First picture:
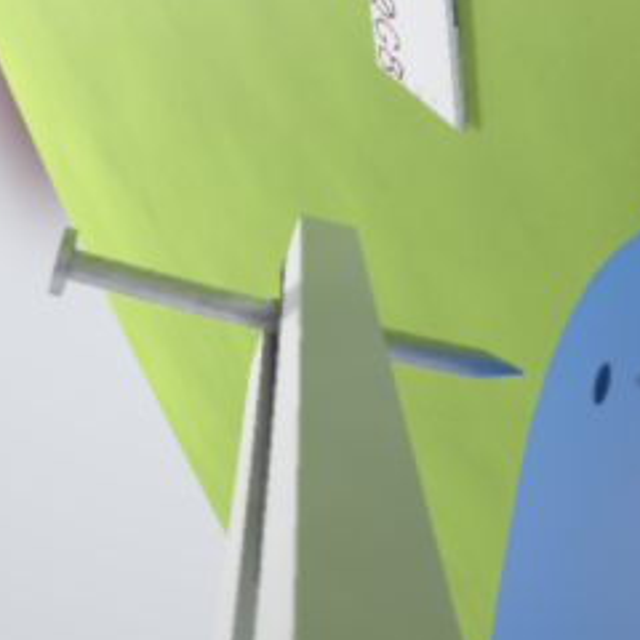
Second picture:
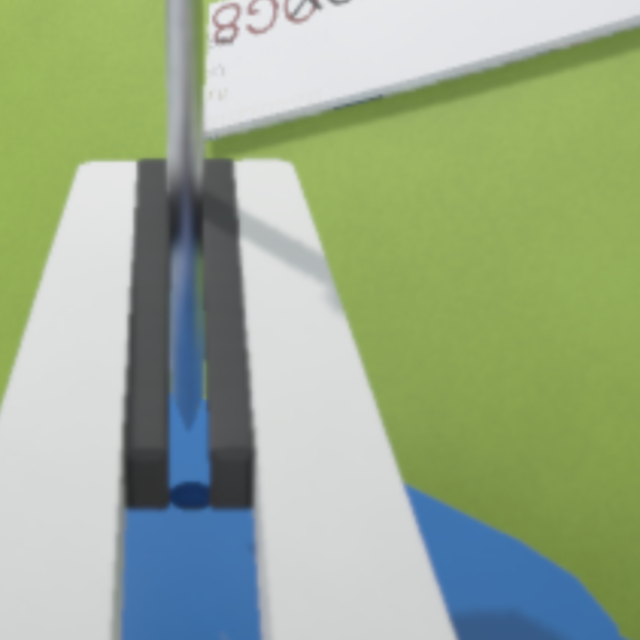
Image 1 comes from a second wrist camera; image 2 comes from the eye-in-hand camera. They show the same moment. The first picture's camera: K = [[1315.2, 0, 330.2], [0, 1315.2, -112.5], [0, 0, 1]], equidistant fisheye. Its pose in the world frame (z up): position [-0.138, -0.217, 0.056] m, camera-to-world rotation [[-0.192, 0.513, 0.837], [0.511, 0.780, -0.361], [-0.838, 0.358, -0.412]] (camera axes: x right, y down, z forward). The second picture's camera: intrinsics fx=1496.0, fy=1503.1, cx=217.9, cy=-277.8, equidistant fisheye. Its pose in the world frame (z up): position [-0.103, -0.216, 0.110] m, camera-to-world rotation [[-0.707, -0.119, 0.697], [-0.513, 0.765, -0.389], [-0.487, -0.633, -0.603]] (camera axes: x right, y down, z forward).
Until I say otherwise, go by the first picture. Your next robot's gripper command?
It's lined up and straight, so slide it straight in.
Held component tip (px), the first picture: (523, 372)
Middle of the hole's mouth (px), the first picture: (602, 383)
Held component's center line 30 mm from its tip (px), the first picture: (161, 288)
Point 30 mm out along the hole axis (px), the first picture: (249, 301)
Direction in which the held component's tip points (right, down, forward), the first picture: [0.96, 0.27, 0.08]
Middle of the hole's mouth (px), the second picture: (191, 495)
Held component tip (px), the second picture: (188, 430)
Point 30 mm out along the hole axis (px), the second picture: (188, 157)
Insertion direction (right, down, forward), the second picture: [0.00, 0.99, 0.17]
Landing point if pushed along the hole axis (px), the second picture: (189, 500)
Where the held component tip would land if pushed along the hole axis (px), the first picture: (602, 389)
